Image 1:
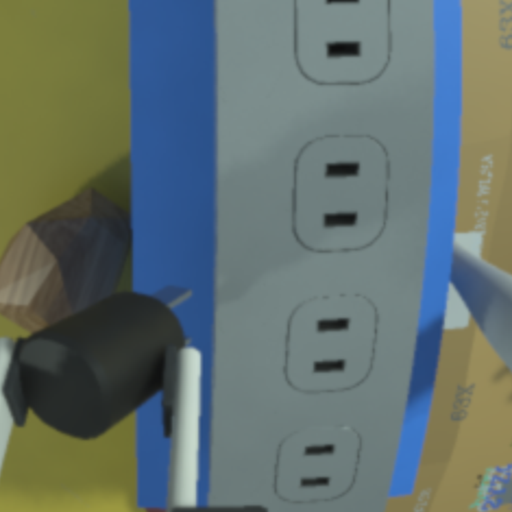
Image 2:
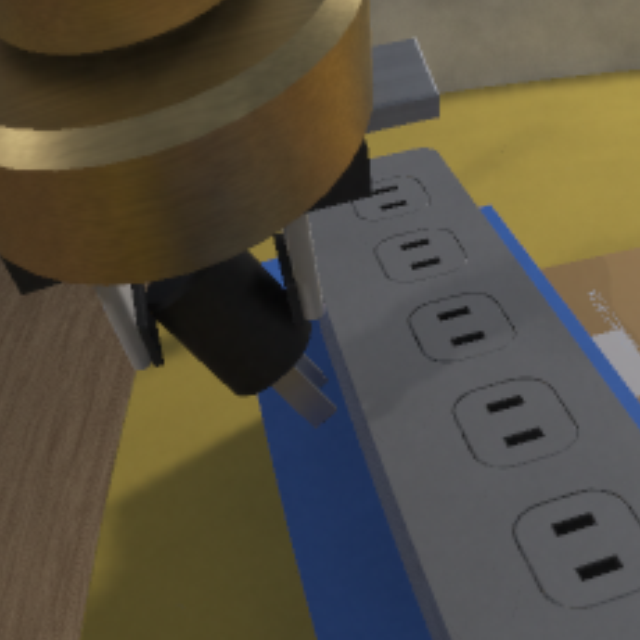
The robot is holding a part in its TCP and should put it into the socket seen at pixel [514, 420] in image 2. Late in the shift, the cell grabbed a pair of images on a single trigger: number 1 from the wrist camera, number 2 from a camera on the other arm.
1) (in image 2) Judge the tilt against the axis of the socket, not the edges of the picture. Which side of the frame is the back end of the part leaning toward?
Left
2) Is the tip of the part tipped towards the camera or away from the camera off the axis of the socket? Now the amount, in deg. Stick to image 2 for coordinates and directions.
away, 1°
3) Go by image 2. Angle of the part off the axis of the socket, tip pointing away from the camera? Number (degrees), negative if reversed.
1
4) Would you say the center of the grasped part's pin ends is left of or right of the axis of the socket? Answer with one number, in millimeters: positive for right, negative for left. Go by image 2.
-40.6
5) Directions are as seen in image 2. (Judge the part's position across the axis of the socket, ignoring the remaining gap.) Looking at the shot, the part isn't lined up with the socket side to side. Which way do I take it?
Right
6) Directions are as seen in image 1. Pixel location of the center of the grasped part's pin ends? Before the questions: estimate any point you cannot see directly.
[180, 313]
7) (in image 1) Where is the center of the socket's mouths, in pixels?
[331, 346]
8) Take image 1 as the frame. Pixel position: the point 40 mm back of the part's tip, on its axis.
[76, 378]
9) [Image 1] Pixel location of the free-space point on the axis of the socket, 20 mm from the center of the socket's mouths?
[346, 384]
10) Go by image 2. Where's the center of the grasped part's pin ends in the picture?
[322, 403]
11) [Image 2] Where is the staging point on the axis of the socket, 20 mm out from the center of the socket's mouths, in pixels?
[505, 344]
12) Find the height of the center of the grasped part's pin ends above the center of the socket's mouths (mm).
7.7 mm
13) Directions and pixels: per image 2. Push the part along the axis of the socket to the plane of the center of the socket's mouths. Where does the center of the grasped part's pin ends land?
[329, 430]
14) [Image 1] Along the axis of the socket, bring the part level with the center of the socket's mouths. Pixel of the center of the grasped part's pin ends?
[181, 300]
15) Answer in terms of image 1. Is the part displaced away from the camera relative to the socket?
No
